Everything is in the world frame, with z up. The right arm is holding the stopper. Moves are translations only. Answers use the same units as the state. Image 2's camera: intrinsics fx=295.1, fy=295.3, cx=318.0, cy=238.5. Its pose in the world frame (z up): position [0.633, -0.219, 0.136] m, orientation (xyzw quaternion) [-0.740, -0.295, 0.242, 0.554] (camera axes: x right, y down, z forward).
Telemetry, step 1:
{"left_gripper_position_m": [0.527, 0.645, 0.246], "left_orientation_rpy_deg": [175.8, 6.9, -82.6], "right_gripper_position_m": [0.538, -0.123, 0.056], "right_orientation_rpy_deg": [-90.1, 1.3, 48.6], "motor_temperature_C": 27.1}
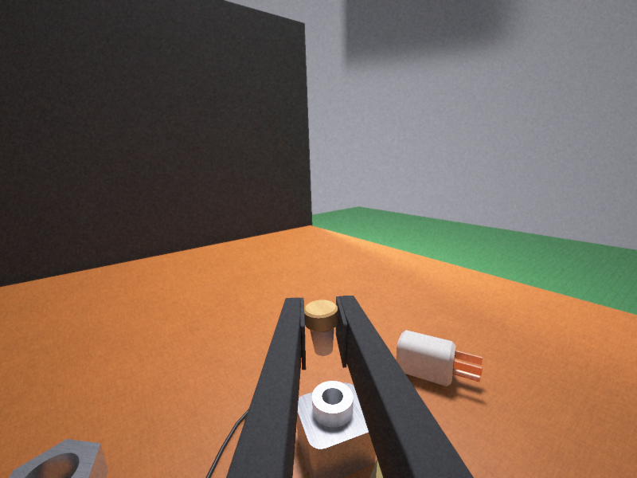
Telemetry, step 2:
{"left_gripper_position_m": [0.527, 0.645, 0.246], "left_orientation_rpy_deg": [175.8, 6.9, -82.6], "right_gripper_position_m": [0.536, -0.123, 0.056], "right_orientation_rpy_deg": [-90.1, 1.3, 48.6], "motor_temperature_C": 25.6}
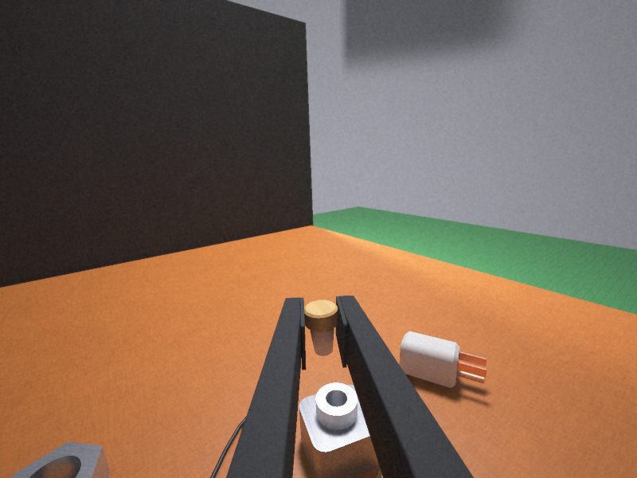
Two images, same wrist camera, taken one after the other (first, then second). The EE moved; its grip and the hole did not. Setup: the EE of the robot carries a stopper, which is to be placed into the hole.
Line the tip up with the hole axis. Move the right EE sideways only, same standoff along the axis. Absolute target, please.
[0.531, -0.109, 0.056]

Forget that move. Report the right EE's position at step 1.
[0.538, -0.123, 0.056]

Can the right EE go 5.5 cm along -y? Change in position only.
[0.000, -0.055, 0.000]
